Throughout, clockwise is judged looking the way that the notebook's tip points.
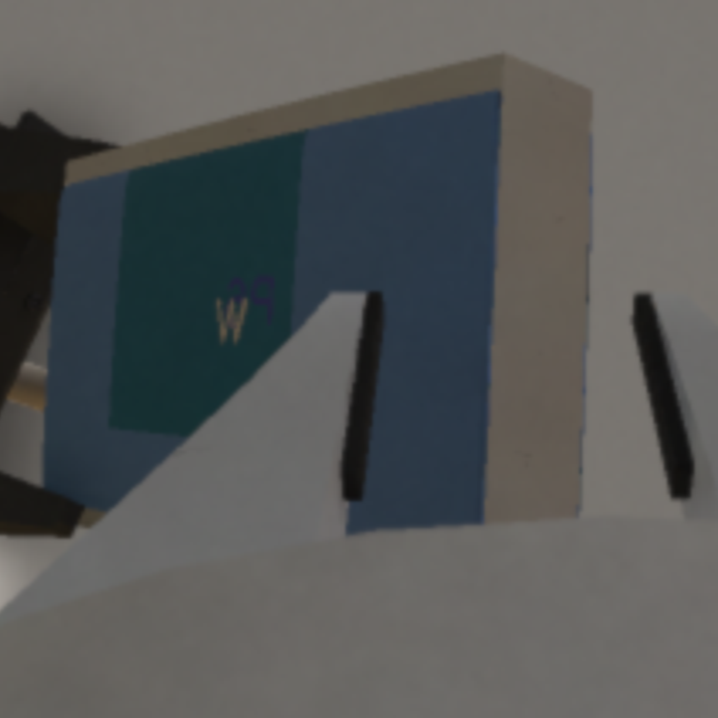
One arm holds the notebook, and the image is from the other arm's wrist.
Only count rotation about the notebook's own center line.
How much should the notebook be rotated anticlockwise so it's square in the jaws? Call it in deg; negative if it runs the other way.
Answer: +22
